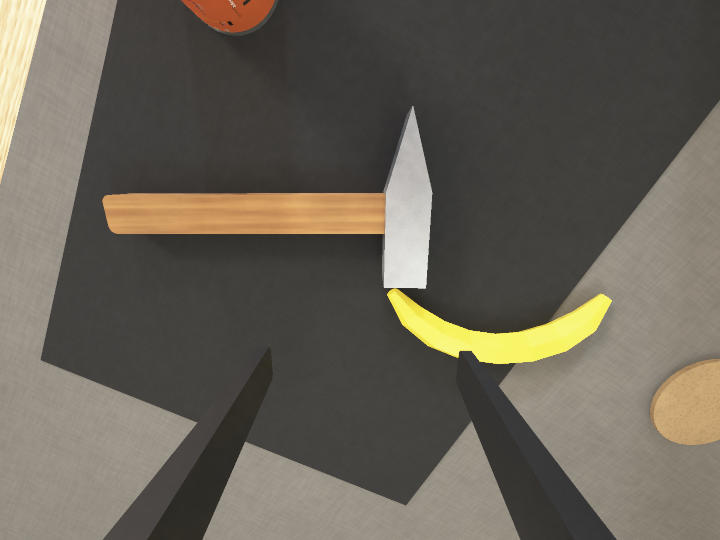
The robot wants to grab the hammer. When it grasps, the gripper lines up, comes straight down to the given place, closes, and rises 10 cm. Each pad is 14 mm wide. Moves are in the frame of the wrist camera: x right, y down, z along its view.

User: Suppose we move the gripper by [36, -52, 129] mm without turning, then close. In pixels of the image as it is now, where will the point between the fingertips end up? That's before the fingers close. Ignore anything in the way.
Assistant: [406, 249]

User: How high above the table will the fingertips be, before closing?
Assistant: 5 mm

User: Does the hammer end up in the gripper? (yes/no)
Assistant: yes

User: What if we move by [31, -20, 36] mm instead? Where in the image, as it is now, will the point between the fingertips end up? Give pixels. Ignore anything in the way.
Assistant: [424, 299]

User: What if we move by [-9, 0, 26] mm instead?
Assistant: [343, 345]
